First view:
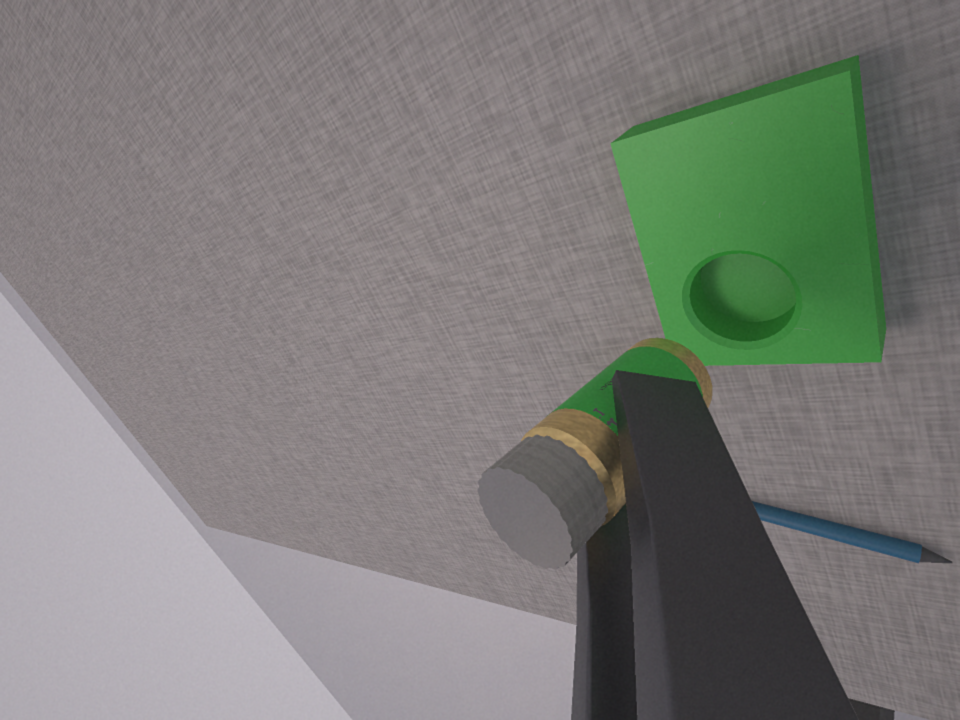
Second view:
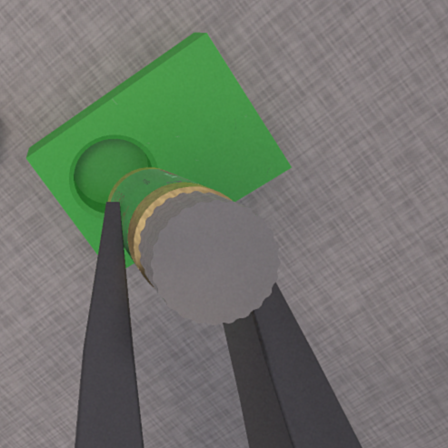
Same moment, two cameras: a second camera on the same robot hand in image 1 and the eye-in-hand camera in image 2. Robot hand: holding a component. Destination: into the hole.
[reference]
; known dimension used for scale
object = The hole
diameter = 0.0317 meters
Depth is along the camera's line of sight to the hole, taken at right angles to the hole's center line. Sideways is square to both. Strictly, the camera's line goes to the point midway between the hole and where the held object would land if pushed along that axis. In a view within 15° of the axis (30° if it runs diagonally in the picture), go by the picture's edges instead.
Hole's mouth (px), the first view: (738, 302)
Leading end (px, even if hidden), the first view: (669, 377)
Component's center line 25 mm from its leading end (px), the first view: (618, 426)
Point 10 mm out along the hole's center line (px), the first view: (730, 317)
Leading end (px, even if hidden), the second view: (147, 207)
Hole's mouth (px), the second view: (113, 178)
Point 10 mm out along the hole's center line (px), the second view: (115, 185)
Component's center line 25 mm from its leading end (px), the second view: (167, 224)
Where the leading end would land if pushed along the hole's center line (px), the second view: (126, 161)
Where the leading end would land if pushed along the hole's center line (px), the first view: (724, 281)
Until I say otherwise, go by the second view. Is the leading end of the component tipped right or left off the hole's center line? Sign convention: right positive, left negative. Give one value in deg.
-6
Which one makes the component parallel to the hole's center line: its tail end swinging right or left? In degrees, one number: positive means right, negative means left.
-6
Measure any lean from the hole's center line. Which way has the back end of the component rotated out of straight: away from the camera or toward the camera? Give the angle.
Toward the camera, 8°
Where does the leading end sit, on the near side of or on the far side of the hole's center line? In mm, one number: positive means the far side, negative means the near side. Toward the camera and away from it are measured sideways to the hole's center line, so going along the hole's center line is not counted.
-4.6
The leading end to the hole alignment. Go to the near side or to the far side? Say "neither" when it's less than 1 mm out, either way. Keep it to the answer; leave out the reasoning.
Far side
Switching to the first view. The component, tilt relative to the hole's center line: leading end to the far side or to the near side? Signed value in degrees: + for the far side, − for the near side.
+3
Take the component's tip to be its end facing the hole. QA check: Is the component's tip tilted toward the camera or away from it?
The tip is tilted 3° away from the camera.
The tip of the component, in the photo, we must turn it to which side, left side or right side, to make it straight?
left
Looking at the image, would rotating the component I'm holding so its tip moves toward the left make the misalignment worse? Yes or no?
No
